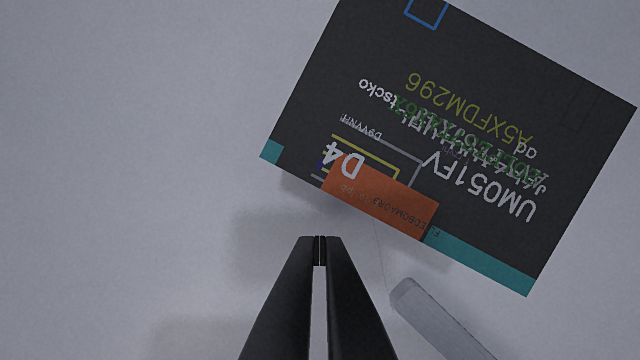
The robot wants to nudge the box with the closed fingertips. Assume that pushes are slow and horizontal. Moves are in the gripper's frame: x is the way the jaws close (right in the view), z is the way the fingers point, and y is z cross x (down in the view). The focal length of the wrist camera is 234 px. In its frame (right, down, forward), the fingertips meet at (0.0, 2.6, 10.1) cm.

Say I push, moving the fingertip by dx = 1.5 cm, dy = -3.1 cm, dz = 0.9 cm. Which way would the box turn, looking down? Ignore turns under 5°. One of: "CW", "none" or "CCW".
CW
